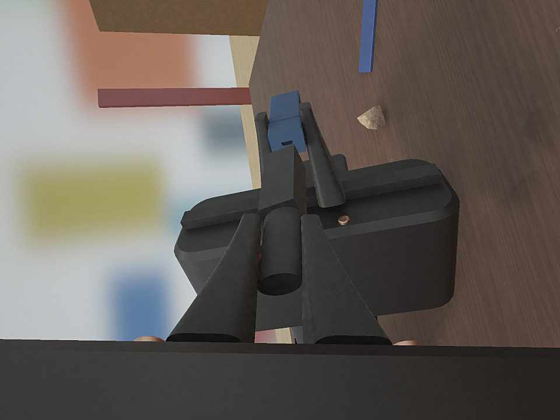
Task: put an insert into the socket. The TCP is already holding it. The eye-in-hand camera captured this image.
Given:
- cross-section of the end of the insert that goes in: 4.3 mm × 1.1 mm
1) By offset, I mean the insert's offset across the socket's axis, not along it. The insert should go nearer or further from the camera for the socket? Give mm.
Further, 5.5 mm.
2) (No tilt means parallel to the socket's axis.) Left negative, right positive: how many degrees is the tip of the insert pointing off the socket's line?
2°
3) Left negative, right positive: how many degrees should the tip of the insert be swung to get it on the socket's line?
-2°
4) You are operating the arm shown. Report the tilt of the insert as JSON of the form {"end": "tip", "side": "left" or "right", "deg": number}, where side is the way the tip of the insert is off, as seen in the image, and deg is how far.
{"end": "tip", "side": "right", "deg": 2}
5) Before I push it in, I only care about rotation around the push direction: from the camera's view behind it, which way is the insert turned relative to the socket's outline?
Counterclockwise
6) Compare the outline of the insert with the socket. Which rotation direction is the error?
Counterclockwise
